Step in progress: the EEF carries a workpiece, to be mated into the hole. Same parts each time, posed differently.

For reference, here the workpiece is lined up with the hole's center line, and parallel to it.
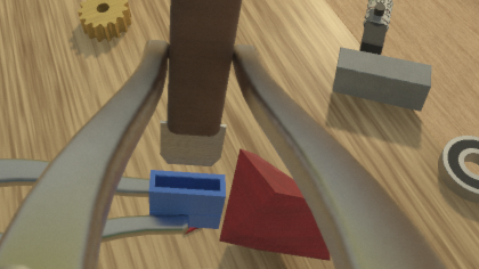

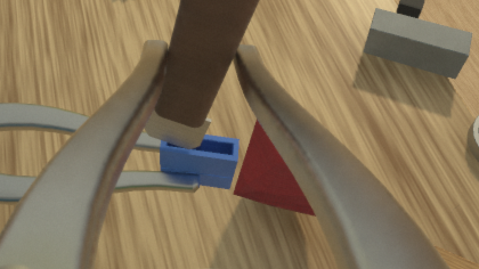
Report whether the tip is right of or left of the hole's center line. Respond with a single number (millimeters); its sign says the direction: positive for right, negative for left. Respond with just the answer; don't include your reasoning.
-12.5

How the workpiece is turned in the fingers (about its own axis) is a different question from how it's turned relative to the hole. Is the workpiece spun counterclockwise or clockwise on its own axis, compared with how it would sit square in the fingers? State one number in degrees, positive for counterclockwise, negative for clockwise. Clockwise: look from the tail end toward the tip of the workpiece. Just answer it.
-13

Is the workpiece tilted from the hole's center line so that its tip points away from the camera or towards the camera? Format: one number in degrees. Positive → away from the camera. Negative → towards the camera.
0
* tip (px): (169, 142)
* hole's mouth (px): (199, 144)

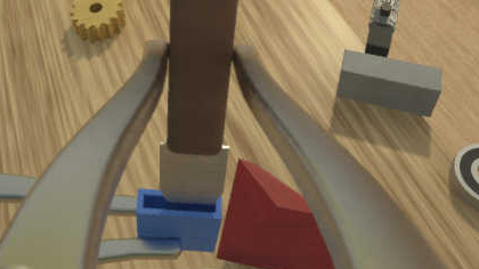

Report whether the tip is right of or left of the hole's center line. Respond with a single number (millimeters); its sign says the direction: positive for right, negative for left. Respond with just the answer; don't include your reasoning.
4.2

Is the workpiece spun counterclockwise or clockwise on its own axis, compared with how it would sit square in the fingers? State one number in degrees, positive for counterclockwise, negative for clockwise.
0

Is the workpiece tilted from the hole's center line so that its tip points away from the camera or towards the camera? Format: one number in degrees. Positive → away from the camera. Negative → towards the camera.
-13
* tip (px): (190, 202)
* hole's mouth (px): (179, 203)

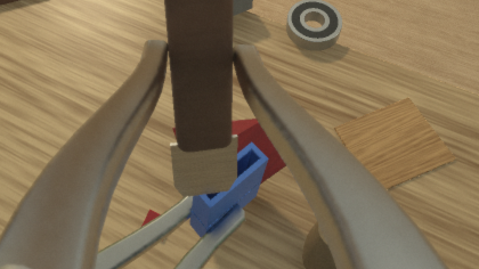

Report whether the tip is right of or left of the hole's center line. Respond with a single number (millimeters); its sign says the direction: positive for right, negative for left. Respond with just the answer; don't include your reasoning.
-8.3

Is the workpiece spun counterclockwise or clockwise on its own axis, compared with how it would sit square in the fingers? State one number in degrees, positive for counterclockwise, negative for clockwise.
10

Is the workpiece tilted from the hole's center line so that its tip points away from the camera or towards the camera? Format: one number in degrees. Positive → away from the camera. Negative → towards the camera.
-8
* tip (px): (205, 193)
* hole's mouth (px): (231, 173)

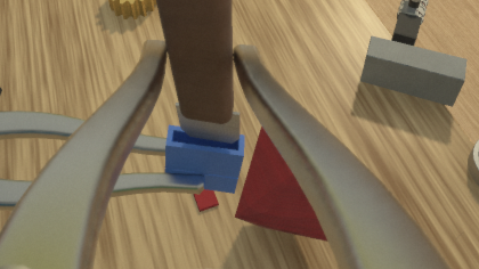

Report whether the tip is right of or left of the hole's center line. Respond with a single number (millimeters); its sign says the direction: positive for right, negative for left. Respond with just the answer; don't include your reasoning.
2.1

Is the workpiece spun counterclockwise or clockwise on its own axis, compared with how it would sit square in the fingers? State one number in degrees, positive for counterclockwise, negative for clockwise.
-8

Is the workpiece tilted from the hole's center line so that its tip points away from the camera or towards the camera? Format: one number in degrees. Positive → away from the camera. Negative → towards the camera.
10
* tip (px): (210, 139)
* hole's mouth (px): (205, 140)

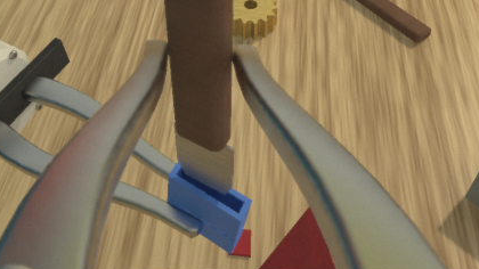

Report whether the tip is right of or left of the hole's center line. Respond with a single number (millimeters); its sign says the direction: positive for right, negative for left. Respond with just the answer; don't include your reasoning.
-2.0

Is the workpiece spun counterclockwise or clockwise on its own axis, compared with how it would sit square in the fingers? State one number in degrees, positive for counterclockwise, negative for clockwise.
-29

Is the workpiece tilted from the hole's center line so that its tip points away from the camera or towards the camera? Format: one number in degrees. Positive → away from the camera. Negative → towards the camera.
-5
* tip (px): (204, 183)
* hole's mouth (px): (209, 187)

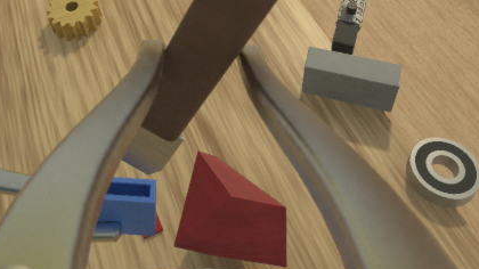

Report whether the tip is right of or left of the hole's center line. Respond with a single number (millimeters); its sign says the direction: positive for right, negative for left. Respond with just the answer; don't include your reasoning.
6.1

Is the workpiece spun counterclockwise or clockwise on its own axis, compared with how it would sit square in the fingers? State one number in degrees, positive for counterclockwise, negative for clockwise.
-18
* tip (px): (128, 163)
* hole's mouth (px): (115, 188)
